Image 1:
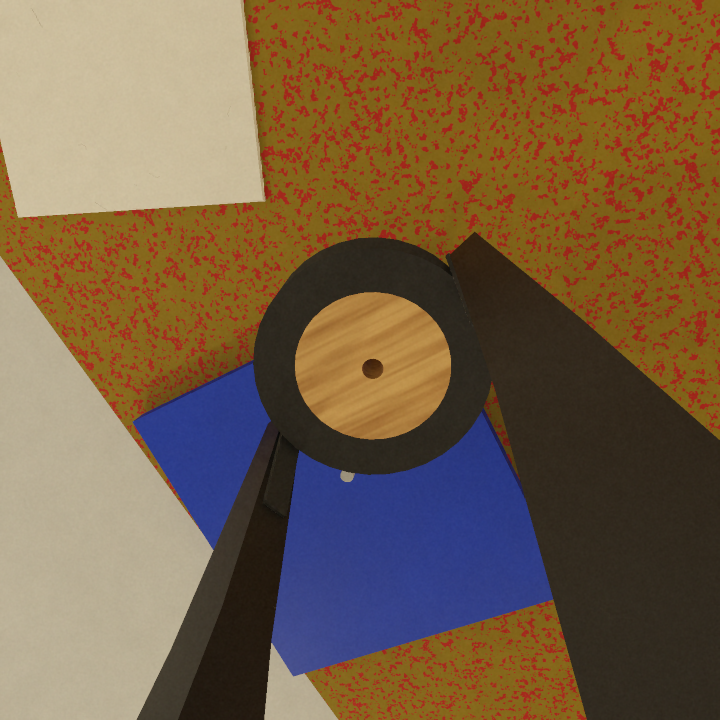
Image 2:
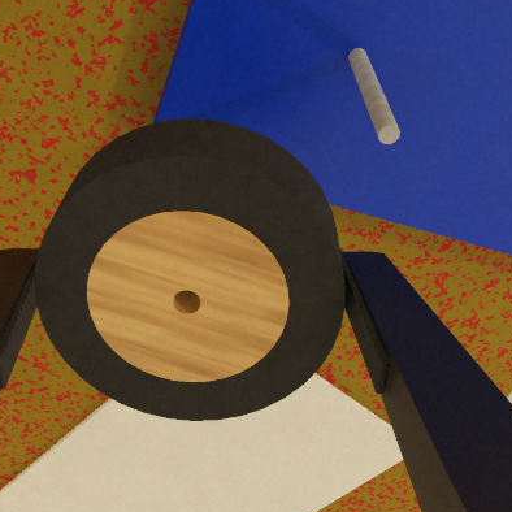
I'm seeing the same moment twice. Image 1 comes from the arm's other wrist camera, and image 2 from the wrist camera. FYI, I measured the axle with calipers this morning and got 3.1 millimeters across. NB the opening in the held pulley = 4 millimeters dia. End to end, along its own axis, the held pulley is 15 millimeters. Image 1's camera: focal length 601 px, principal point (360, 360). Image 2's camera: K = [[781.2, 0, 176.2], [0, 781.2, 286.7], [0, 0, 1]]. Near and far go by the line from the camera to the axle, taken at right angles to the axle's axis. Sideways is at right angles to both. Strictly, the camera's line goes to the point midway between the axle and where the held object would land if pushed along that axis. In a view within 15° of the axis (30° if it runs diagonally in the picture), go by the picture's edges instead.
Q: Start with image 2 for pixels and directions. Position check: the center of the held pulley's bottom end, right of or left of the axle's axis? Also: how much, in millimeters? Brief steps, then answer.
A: Leading end at (195, 251), axle at (389, 134)
Gap along the axis ≈ 3.5 mm
Pushed straight on, it lands at (195, 238)
Its miss has a component of 207.7 px left
Scale that way ≈ 6.55 px/mm
Offset = 207.7 / 6.55 = 31.7 mm
Answer: 31.7 mm left
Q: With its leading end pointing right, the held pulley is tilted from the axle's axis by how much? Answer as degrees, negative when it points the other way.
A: 3
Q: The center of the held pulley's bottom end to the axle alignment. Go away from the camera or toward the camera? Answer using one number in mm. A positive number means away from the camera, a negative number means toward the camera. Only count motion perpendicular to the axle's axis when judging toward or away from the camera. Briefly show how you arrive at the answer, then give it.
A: Image 2: leading end at (195, 251), axle at (389, 134)
Image 1: leading end at (373, 344), axle at (346, 476)
Let g be the gap along the axis, d the offset away from image 2's camera, and s the offset to the right in image 2
s ≈ -31.7 mm
In image 2 it looks 4.7 mm out along the axis: 0.51 g + 0.83 d + 0.22 s = 4.7
In image 1 it looks -27.1 mm out along the axis: 0.51 g - 0.18 d + 0.84 s = -27.1
Solving: g = 3.3 mm, d = 12.0 mm
Answer: -12.0
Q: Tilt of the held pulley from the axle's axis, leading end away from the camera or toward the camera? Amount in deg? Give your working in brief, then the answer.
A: If it were straight, the held pulley would be seen about 36° from end-on
It's seen about 29° from end-on
Its back end leans 36 - 29 = 7° toward the camera, so its leading end points away from the camera
Answer: 7 deg away
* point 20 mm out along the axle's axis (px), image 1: (327, 523)
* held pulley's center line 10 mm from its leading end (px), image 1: (372, 360)
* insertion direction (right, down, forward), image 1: [0.17, -0.30, 0.94]
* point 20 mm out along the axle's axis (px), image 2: (419, 209)
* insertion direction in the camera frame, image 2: [0.02, -0.62, 0.78]
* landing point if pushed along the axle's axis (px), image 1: (375, 339)
